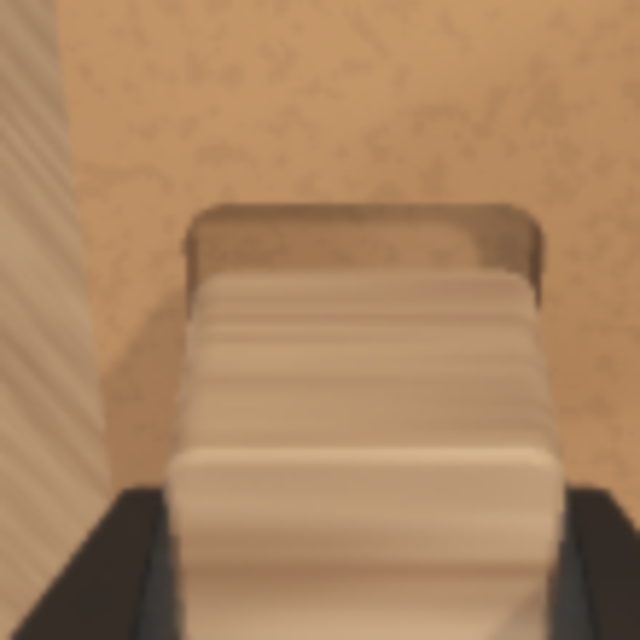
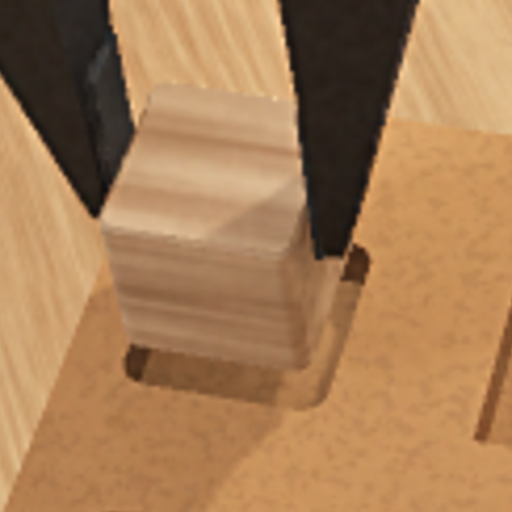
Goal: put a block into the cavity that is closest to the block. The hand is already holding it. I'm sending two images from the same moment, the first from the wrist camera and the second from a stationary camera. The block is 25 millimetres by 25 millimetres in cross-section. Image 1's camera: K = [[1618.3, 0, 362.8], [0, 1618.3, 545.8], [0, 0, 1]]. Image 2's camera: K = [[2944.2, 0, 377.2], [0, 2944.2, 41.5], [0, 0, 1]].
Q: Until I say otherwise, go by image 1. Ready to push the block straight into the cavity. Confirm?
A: Yes. It's lined up and straight, so guide it straight in.

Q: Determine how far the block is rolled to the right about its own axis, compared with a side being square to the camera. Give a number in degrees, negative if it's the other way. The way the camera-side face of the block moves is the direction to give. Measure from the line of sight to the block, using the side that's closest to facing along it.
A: 0
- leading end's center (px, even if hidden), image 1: (364, 411)
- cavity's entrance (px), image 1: (364, 361)
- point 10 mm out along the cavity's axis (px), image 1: (364, 430)
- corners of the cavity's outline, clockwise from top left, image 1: (180, 203), (547, 203), (525, 500), (203, 500)
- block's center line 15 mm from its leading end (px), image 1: (365, 528)
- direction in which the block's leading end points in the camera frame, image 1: [0.00, -0.61, 0.79]
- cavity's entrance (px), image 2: (248, 312)
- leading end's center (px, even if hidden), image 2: (242, 284)
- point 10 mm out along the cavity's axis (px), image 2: (239, 265)
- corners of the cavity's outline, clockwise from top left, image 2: (179, 215), (376, 246), (322, 414), (116, 379)
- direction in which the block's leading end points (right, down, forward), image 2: [0.08, 0.67, 0.74]
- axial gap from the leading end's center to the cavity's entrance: 6.6 mm
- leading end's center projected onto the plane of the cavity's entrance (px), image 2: (247, 315)
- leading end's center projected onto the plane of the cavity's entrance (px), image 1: (364, 367)

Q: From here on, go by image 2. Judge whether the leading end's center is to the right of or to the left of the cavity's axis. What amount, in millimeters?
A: 0.2 mm left
